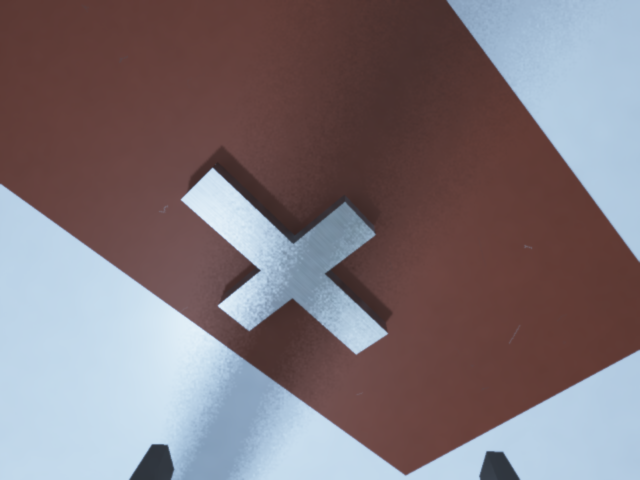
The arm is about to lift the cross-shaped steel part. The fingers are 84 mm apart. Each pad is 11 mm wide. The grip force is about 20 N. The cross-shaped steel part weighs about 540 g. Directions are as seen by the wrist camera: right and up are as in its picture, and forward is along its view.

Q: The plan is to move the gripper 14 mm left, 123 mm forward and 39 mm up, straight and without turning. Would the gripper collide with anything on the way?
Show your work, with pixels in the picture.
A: Path of the gripper's tip: (325, 460) to (297, 275)
Height above the table: 153 mm to 26 mm
Nothing is in the way.
Answer: No.

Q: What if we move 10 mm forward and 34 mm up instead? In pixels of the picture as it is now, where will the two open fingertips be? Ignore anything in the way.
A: (183, 323) and (468, 327)
